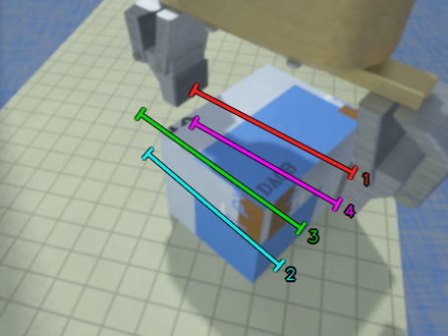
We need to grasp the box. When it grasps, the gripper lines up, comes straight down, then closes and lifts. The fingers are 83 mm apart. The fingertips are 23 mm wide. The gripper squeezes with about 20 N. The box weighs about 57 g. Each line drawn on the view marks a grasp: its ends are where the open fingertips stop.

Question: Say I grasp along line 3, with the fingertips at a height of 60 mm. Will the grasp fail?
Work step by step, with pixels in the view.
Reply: Open fingertips: [140, 113] and [301, 228]
Way in: clear.
Between the pads: nothing. They close 4 mm short of it.
Answer: Yes
